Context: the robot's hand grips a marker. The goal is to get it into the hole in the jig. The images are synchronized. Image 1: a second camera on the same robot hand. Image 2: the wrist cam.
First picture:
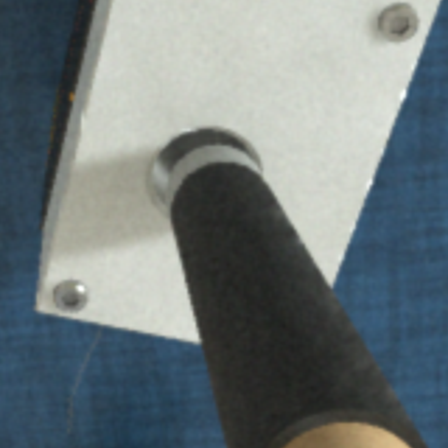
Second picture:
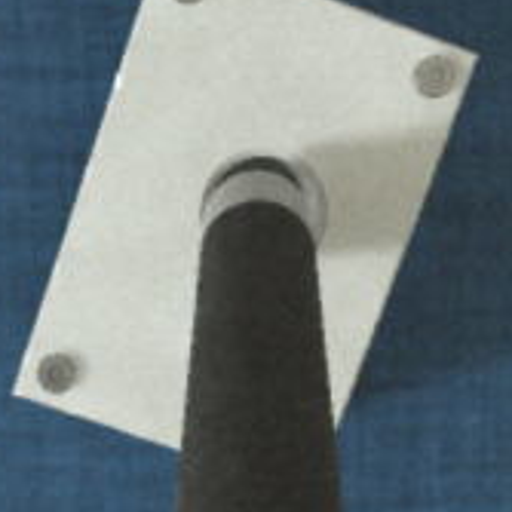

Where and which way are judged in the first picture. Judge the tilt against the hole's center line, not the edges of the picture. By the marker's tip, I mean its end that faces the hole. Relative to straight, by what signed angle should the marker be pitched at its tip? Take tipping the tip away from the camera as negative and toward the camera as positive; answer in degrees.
+15°

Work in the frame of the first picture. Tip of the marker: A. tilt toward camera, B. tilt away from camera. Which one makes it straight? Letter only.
A

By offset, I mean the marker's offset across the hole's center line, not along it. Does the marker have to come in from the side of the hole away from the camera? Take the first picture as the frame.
No

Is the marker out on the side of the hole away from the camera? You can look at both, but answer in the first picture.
No

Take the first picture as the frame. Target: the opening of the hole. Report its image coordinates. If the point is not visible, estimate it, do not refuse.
(204, 178)

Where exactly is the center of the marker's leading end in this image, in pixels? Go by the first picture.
(214, 192)

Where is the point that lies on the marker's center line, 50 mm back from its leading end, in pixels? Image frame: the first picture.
(249, 277)

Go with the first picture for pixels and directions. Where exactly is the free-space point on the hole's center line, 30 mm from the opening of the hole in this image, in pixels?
(213, 271)

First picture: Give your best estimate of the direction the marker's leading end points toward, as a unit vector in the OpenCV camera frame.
[0.00, -0.28, 0.96]

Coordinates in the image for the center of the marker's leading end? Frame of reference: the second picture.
(257, 222)

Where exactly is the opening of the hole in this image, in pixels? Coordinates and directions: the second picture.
(264, 213)

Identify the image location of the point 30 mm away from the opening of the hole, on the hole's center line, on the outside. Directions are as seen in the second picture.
(279, 223)

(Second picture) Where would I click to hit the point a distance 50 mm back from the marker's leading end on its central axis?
(258, 355)

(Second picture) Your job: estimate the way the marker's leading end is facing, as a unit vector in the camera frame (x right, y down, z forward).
[0.00, -0.48, 0.88]

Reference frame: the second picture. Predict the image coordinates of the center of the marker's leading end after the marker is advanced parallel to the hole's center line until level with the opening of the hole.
(254, 220)

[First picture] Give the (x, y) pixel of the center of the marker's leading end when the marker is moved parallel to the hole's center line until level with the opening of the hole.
(212, 173)

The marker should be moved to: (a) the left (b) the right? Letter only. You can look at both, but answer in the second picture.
b

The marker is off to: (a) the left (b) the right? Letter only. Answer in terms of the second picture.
a
